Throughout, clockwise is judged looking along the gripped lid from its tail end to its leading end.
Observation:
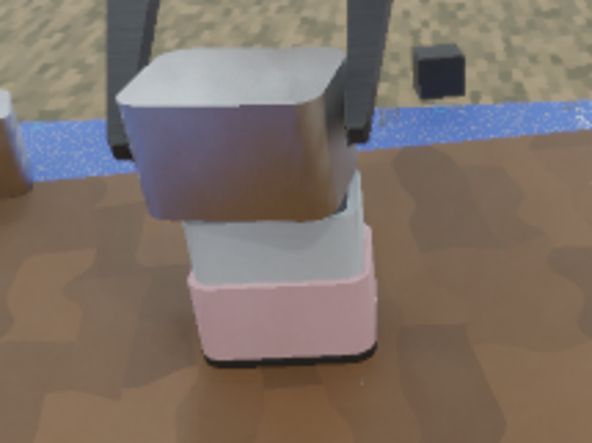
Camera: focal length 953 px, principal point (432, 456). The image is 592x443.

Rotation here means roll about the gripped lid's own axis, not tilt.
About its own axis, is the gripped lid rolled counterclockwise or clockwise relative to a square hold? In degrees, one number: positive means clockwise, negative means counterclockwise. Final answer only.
+10.1
